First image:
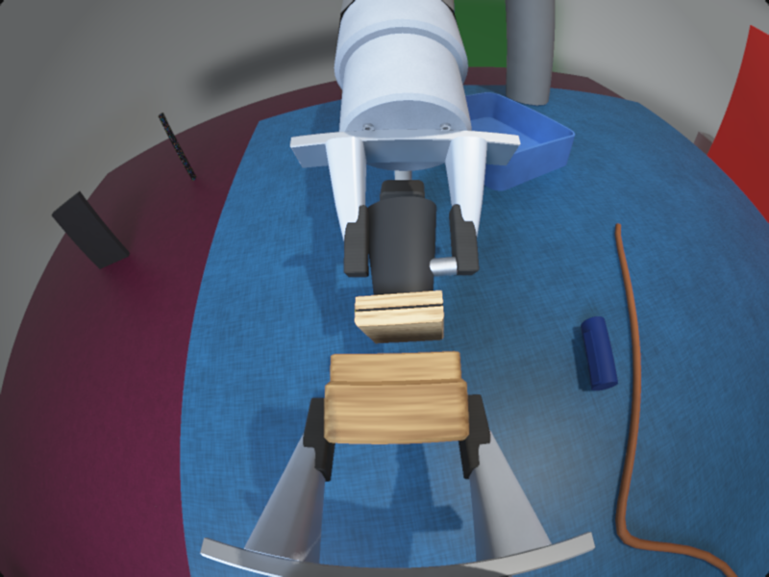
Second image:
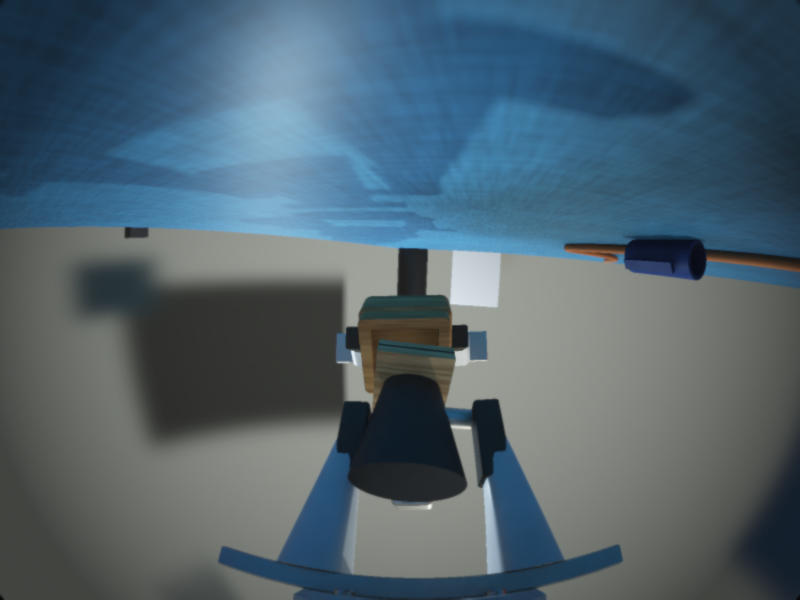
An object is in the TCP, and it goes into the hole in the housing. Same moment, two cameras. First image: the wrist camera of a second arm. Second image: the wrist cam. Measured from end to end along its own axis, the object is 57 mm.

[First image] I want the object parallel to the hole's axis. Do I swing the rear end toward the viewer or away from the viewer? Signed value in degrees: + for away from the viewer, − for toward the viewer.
0
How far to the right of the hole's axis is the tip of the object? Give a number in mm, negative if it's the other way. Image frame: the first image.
3.5
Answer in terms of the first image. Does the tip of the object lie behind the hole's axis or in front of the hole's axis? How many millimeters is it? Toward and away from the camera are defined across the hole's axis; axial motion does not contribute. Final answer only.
In front, 0.1 mm
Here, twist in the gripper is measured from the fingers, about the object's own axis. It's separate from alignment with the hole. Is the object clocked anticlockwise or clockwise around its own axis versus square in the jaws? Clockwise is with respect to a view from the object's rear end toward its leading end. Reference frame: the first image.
Clockwise
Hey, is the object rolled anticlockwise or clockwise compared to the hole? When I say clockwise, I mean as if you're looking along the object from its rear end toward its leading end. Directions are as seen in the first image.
Clockwise
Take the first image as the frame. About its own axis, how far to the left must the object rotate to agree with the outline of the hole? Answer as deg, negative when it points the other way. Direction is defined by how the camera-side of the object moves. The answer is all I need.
-9
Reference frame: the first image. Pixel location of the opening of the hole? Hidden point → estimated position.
(395, 363)
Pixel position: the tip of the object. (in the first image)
(404, 334)
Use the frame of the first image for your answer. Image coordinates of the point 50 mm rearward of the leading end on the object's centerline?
(400, 223)
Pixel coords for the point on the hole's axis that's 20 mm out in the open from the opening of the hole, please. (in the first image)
(394, 311)
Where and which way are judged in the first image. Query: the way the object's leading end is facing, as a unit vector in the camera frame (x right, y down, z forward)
[0.00, 0.92, -0.39]
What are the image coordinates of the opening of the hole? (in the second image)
(405, 359)
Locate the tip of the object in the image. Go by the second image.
(412, 372)
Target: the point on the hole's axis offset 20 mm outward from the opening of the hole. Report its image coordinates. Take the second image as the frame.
(402, 384)
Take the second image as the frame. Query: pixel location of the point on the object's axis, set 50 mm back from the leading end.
(408, 464)
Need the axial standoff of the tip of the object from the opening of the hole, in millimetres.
10.9 mm
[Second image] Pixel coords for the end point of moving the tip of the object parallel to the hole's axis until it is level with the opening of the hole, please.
(412, 359)
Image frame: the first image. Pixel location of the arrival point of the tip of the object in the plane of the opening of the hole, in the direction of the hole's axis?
(405, 362)
